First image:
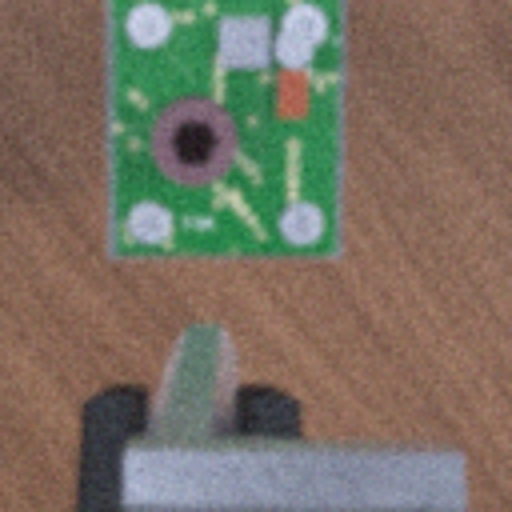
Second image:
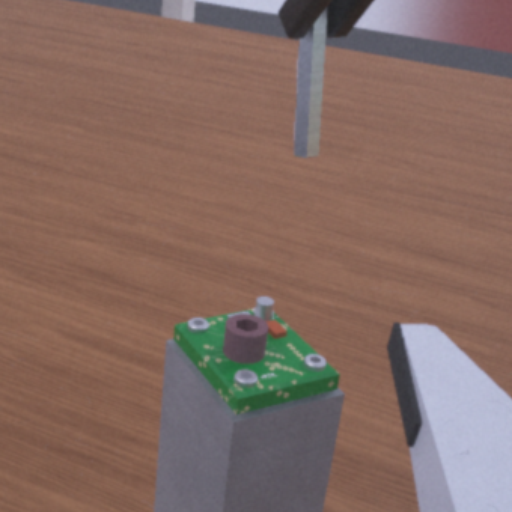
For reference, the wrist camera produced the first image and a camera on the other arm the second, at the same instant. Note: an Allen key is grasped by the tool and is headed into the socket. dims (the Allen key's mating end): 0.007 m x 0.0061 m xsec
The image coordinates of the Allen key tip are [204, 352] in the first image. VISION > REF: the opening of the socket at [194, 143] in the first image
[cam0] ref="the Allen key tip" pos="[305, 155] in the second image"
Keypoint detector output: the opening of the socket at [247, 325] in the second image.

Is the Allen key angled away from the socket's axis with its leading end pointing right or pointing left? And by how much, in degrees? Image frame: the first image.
right, 2°
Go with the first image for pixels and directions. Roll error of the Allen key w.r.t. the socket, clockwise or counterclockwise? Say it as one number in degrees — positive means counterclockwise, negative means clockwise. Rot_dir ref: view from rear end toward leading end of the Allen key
0
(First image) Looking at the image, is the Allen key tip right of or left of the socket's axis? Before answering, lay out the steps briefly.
Leading end at [204, 352], socket at [194, 143]
Gap along the axis ≈ 58.7 mm
Pushed straight in, it lands at [205, 243]
Its miss has a component of 11.2 px right
Scale that way ≈ 6.79 px/mm
Offset = 11.2 / 6.79 = 1.6 mm
Answer: right
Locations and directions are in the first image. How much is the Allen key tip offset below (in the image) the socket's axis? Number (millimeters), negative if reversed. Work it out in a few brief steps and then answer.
Leading end at [204, 352], socket at [194, 143]
Gap along the axis ≈ 58.7 mm
Pushed straight in, it lands at [205, 243]
Its miss has a component of 99.6 px down in the image
Scale that way ≈ 6.71 px/mm
Offset = 99.6 / 6.71 = 14.8 mm
Answer: 14.8
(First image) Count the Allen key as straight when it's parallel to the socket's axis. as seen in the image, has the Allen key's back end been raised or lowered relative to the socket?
it's been raised.
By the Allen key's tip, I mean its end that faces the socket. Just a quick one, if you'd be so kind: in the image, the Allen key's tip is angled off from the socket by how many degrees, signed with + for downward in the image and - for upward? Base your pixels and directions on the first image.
+6°
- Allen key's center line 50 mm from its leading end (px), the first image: [182, 483]
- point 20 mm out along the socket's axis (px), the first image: [192, 162]
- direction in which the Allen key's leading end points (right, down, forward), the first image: [0.04, -0.08, 1.00]
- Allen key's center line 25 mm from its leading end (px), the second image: [311, 54]
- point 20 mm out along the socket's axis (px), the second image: [254, 265]
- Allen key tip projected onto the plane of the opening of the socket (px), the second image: [278, 350]
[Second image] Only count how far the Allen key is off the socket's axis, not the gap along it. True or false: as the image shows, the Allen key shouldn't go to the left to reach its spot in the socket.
False
